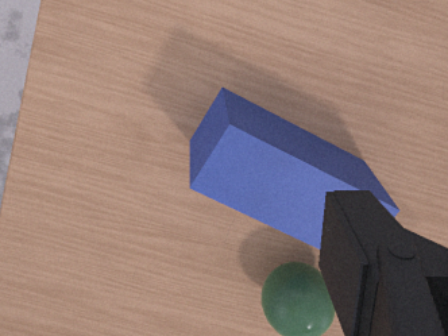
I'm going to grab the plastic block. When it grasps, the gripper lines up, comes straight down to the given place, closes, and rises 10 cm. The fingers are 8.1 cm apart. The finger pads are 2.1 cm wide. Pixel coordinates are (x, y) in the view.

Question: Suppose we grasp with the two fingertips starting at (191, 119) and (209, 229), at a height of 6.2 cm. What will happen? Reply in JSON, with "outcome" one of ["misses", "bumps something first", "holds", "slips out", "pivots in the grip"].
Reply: {"outcome": "slips out"}
